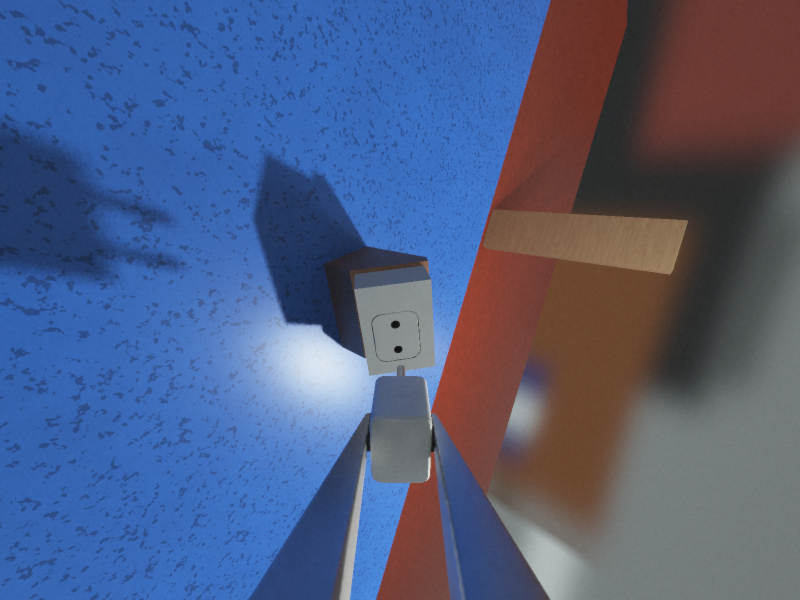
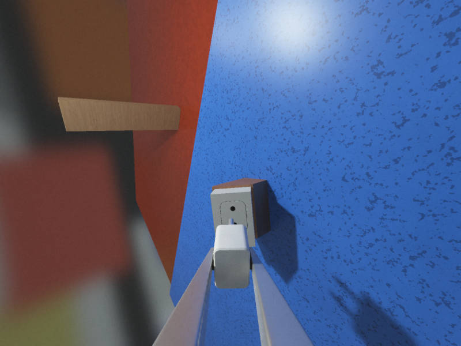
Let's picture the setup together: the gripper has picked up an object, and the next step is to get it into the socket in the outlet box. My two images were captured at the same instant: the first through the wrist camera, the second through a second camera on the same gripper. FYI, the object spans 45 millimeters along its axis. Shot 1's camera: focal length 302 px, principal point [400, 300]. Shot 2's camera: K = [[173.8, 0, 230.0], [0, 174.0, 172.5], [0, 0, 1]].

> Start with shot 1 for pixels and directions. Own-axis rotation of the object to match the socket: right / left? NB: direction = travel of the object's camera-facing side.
left

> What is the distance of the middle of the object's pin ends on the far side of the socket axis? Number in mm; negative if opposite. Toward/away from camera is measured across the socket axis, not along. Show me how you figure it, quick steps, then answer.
Shot 1: tip at [401, 383], socket at [396, 337]
Shot 2: tip at [231, 229], socket at [233, 216]
Let g be the gap along the axis, d the offset away from shot 1's camera, and s the offset to the right in shot 1
s ≈ -2.3 mm
In shot 1 it looks 24.3 mm out along the axis: 0.56 g + 0.83 d + 0.01 s = 24.3
In shot 2 it looks 11.2 mm out along the axis: 0.4 g - 0.85 d + 0.35 s = 11.2
Solving: g = 37.9 mm, d = 3.7 mm
Answer: +3.7

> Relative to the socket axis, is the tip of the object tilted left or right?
right

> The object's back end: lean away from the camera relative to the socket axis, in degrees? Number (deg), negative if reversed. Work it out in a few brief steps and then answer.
Tip at [401, 383]
30 mm back along its center line: [400, 424]
If it were straight, that would be at [409, 431]
The difference has a component of 7.2 px closer to the camera
At about 1.59 px/mm, that's 7.2 / 1.59 = 4.5 mm
Its back end leans asin(4.5 / 30) = 9° that way, so its tip points farther from the camera
Answer: -9
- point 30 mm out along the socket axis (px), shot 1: [402, 368]
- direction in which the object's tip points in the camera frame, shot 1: [0.01, -0.33, 0.95]
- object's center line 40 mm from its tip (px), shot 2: [231, 264]
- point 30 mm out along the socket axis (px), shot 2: [230, 229]
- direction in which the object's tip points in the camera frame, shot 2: [0.00, -0.28, 0.96]
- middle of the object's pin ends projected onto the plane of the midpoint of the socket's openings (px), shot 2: [235, 213]
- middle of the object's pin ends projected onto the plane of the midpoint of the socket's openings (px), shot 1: [394, 342]

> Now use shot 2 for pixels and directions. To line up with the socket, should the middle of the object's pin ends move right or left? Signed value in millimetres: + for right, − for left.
-0.8
